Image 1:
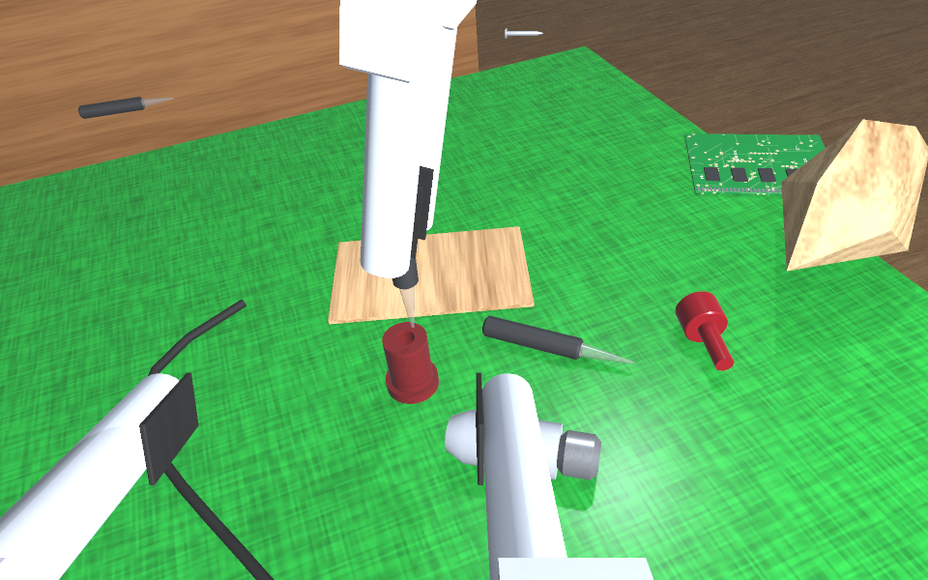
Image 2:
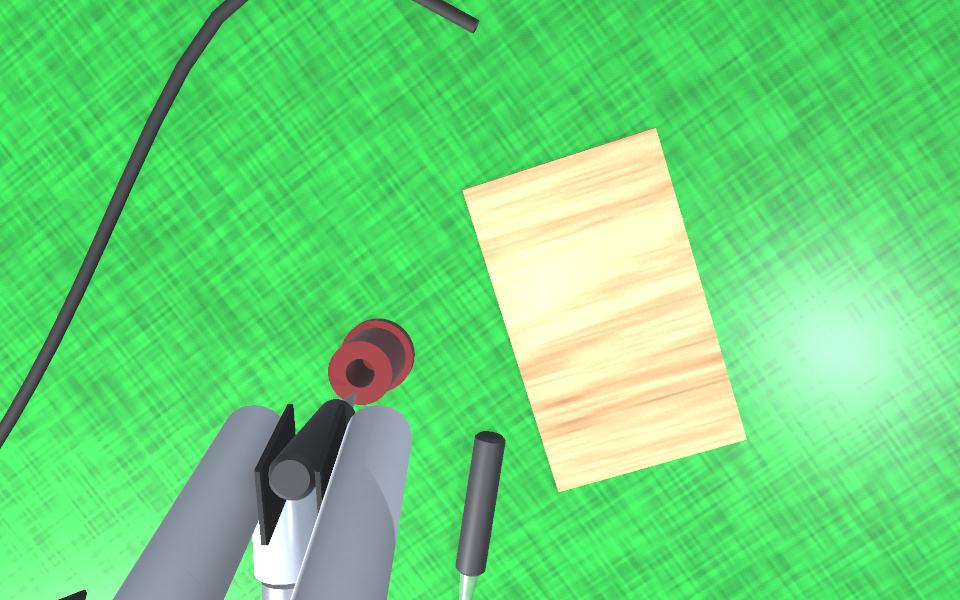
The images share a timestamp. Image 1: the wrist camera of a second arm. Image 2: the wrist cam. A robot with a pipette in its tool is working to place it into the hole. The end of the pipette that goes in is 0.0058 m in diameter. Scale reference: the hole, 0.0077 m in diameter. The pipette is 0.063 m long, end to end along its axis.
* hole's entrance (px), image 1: (404, 338)
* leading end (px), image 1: (412, 326)
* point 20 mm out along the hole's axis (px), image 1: (397, 299)
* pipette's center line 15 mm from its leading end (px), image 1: (408, 296)
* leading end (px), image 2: (354, 395)
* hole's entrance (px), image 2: (360, 373)
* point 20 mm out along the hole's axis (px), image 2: (342, 391)
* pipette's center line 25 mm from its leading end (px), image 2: (334, 421)
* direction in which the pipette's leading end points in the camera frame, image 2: [0.04, -0.13, 0.99]
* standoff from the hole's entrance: 6.9 mm
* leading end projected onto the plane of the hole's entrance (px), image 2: (360, 388)
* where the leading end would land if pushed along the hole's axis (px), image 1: (414, 339)
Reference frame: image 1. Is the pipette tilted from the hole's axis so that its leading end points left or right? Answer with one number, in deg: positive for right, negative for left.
-0.9
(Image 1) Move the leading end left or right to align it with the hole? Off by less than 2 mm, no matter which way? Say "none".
left
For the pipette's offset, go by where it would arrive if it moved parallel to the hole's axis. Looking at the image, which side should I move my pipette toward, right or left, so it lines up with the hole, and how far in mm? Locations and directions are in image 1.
Left, 3.7 mm
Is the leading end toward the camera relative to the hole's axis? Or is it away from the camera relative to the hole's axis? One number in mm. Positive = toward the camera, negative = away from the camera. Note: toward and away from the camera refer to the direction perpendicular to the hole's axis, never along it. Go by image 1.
1.8
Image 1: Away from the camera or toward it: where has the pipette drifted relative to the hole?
Toward it
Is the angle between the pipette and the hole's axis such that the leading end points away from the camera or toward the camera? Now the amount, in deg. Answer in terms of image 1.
toward, 1.8 deg
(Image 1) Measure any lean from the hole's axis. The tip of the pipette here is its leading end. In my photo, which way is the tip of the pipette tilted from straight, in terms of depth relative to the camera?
Toward the camera
